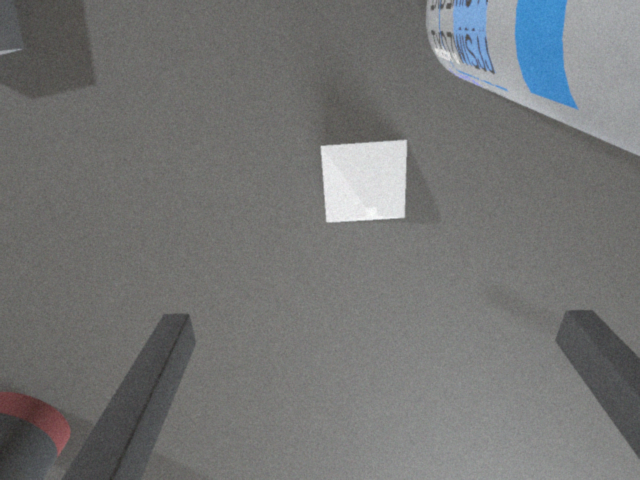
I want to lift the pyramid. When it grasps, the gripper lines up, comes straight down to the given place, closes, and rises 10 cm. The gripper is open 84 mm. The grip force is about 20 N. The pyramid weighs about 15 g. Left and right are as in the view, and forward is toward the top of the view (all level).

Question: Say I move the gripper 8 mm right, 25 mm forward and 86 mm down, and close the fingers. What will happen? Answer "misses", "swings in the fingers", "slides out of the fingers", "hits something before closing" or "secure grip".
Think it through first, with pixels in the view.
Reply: Open fingertips: [267, 129] and [485, 125]
Their height above the table: 18 mm
Way in: clear.
Between the pads: nothing. They close 15 mm to the side of it.
Answer: misses
